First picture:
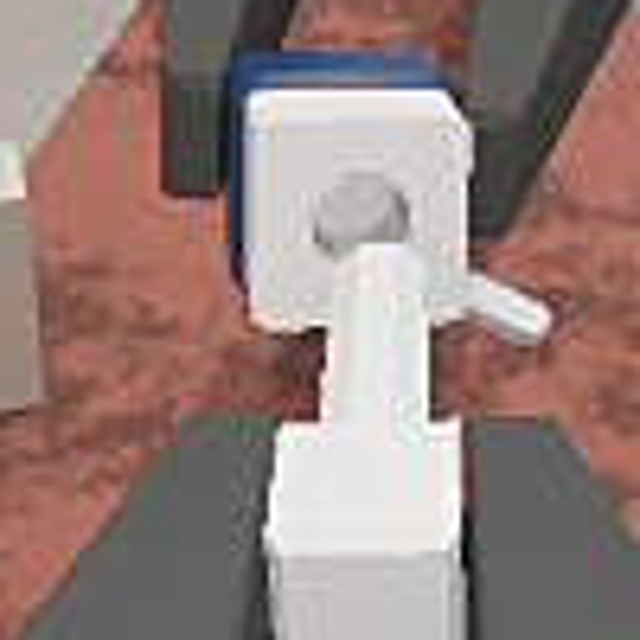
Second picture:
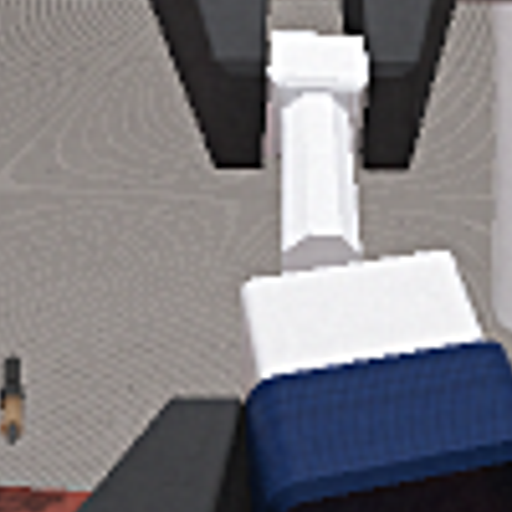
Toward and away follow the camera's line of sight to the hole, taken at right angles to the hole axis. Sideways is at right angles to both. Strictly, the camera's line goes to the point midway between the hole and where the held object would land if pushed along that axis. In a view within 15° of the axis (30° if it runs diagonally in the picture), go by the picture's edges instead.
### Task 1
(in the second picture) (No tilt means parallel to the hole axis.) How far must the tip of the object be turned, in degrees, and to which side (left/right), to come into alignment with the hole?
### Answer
8 degrees, right
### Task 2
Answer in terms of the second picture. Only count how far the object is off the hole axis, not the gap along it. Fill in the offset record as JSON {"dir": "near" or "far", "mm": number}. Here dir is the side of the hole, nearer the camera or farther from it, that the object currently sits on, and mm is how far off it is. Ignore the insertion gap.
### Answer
{"dir": "far", "mm": 1.7}
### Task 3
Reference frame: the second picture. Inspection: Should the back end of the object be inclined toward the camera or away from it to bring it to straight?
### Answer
The back end should be inclined 11° toward the camera.
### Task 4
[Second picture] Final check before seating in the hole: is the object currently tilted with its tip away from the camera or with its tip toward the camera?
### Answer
It is tilted with its tip 11° toward the camera.
